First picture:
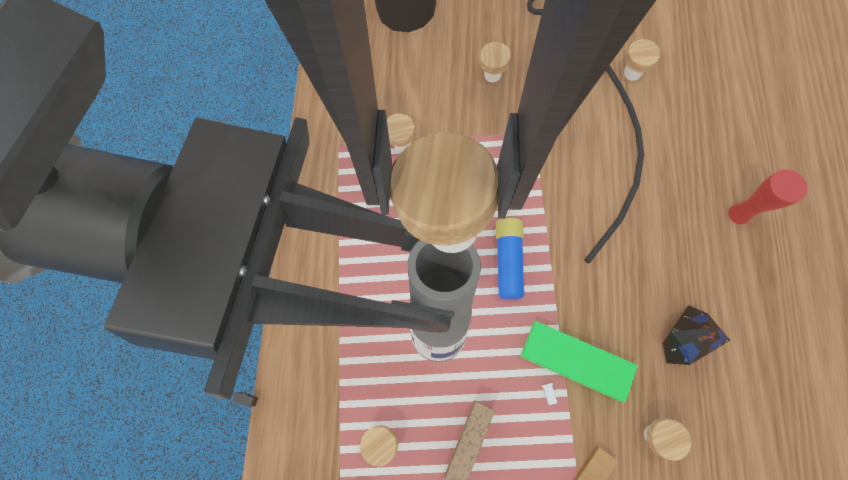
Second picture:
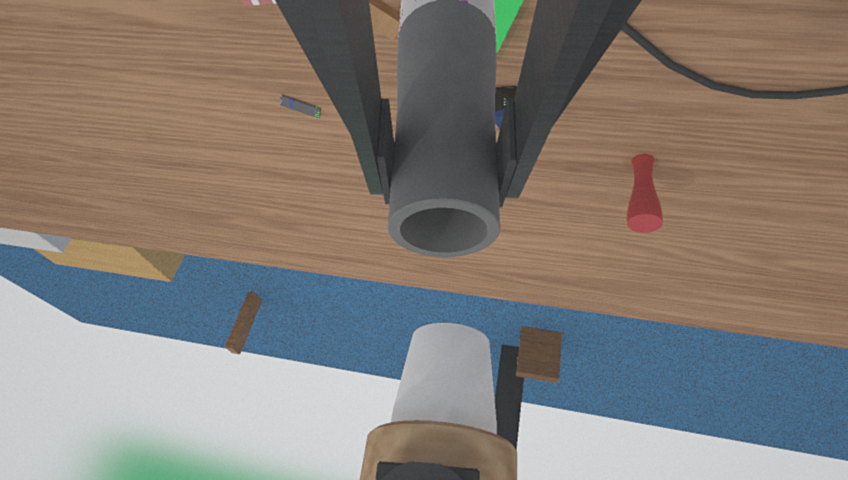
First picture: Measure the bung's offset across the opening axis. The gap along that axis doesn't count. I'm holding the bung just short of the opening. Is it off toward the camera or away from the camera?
It's off away from the camera.
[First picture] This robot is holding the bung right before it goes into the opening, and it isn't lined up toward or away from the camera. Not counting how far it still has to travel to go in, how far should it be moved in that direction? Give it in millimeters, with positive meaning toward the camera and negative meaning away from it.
+2.2 mm
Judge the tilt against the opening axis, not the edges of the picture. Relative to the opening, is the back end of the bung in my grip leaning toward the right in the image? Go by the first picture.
No
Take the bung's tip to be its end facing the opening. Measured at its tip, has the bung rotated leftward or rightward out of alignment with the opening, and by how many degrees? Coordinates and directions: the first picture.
Rightward, 7°
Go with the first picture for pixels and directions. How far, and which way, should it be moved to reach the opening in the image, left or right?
1.9 mm left
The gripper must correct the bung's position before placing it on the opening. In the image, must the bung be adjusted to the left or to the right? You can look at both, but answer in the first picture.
To the left
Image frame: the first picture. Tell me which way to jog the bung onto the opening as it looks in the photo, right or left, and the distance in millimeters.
Left, 1.9 millimeters
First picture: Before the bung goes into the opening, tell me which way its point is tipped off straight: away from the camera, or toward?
Away
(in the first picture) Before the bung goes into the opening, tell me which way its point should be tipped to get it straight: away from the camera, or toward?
Toward
